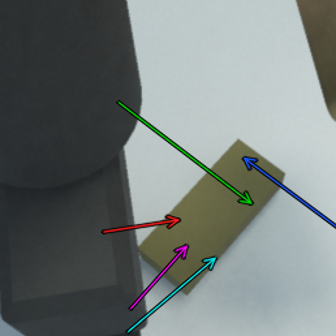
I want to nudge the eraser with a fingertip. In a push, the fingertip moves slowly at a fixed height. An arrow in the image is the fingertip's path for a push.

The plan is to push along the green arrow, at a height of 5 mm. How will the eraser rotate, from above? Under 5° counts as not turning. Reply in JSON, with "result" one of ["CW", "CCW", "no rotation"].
{"result": "CW"}
